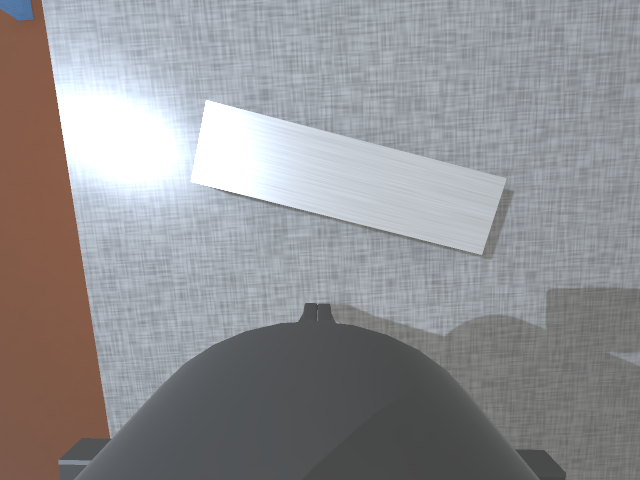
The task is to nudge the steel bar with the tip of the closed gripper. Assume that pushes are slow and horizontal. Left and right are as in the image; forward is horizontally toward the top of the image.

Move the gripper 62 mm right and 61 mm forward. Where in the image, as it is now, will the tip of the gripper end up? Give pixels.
(426, 208)

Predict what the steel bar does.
It slides, and turns counterclockwise by about 15° (seen from above).

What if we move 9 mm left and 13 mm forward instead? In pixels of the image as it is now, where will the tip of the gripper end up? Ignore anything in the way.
(301, 288)

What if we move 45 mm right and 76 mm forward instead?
(396, 181)
